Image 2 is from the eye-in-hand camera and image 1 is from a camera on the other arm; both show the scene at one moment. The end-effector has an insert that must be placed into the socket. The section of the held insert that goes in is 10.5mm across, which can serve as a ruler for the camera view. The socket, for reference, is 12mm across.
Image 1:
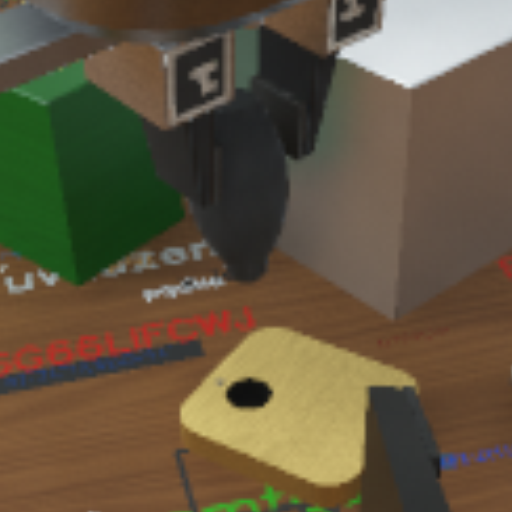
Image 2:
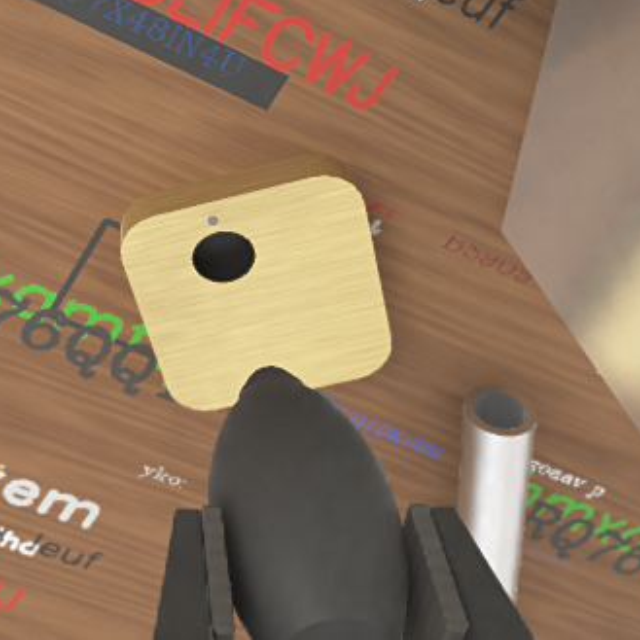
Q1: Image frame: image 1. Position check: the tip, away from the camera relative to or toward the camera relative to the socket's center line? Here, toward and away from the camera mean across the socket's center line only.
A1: Away
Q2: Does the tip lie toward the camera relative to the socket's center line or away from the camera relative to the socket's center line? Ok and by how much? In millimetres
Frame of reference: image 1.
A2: Away, 3.5 mm
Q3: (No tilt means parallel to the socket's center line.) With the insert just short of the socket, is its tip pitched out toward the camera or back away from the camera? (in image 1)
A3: Out toward the camera
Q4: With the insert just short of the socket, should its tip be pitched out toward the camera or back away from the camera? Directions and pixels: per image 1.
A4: Back away from the camera
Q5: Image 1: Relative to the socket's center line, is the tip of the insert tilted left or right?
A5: Right
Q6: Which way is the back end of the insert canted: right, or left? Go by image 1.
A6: It's canted left.
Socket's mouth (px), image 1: (248, 394)
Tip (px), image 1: (248, 275)
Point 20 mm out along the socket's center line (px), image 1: (246, 333)
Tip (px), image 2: (269, 385)
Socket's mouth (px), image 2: (223, 257)
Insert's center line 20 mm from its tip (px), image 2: (294, 486)
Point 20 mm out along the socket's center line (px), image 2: (236, 329)
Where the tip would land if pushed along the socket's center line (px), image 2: (240, 248)
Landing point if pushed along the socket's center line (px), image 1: (252, 384)
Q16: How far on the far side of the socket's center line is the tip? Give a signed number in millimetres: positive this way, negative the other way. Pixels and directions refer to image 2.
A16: -1.3
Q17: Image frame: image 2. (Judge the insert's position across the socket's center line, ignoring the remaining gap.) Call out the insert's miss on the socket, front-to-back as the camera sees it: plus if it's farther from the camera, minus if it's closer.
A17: -1.3 mm
